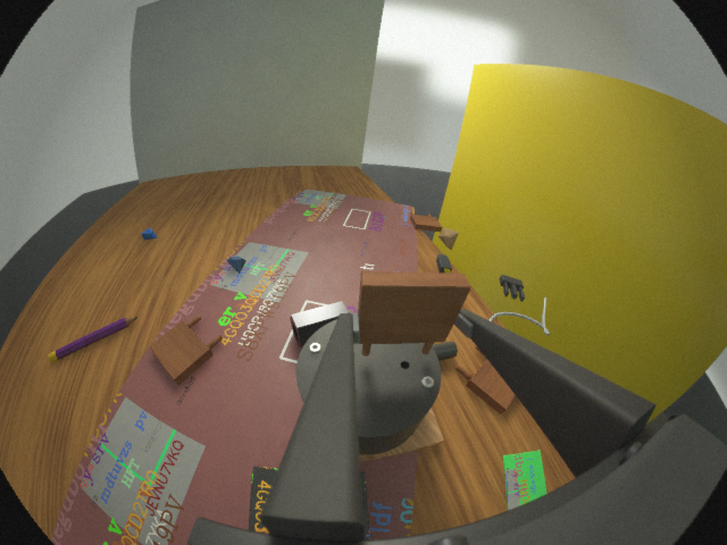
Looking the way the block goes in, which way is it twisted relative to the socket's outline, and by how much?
Clockwise, 9°
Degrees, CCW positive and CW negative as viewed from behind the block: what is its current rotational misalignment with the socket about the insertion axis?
-9°
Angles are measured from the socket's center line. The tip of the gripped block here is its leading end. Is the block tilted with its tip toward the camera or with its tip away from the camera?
It's tilted 2° with its tip away from the camera.
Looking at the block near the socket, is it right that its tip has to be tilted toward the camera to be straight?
Yes
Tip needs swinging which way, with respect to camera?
Toward the camera.
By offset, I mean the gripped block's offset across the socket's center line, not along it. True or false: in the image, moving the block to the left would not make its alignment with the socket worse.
True
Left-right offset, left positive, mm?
-9.2 mm
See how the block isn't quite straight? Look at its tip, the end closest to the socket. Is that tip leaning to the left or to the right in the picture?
Left
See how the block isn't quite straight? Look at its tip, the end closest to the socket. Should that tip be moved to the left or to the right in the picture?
Right
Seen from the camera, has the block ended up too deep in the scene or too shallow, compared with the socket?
Too deep
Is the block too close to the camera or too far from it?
Too far
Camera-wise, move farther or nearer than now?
Nearer
